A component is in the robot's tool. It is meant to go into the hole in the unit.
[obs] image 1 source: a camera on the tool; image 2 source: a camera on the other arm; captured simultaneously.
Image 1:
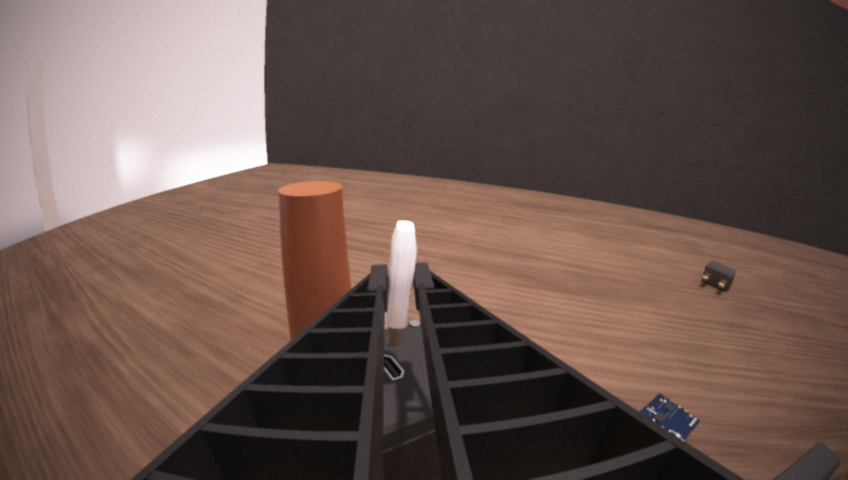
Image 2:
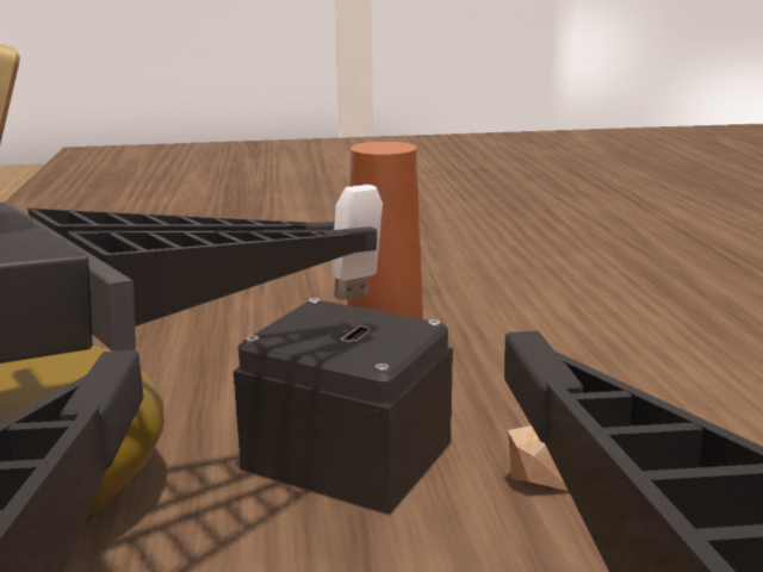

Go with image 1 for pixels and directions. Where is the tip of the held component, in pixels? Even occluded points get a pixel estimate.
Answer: [393, 336]
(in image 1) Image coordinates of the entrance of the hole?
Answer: [390, 366]
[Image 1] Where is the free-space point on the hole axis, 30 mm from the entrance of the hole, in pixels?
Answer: [389, 304]
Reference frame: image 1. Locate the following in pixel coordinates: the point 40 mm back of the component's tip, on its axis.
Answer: [404, 235]
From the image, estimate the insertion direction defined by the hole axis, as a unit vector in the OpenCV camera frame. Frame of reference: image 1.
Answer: [-0.03, 0.93, 0.36]
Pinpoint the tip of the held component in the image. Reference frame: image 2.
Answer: [352, 295]
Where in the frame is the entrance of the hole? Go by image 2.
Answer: [357, 333]
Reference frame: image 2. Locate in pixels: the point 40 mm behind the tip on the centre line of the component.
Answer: [360, 197]
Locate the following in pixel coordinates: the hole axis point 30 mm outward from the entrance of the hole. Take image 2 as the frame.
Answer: [355, 262]
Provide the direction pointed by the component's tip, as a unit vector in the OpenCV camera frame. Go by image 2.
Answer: [-0.09, 0.92, 0.39]
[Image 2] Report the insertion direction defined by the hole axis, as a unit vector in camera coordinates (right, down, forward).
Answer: [0.01, 0.94, 0.35]
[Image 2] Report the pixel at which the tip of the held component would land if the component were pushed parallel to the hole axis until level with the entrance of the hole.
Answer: [352, 336]
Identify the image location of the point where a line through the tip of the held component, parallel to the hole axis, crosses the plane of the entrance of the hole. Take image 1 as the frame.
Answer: [394, 370]
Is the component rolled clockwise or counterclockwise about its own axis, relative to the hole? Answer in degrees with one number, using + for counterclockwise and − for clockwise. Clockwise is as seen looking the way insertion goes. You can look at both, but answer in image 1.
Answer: -27
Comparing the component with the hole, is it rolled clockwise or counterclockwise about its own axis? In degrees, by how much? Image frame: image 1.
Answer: Clockwise, 27°
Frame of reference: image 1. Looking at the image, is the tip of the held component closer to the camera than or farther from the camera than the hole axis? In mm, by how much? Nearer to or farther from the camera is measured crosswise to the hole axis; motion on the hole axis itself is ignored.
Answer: Closer, 2.9 mm
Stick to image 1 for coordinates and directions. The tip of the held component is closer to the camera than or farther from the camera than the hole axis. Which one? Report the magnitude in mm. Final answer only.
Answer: Closer, 2.9 mm
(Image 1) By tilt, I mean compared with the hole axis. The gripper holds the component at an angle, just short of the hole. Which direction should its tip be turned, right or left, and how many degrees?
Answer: Right, 5 degrees
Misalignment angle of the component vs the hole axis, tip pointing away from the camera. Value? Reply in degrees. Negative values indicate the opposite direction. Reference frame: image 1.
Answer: -3
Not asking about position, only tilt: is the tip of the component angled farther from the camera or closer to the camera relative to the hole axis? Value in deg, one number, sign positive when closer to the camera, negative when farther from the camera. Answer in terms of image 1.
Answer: 3
